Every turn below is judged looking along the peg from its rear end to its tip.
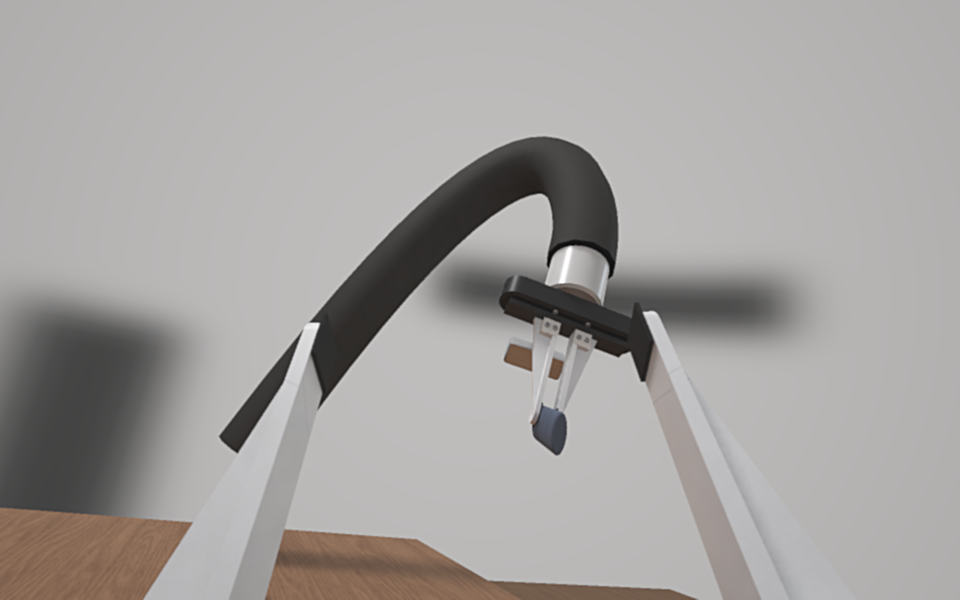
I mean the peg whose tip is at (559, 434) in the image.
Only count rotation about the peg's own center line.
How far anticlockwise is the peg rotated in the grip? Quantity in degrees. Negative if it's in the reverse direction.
-12
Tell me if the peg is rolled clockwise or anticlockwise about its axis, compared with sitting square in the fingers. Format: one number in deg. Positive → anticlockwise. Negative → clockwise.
-12
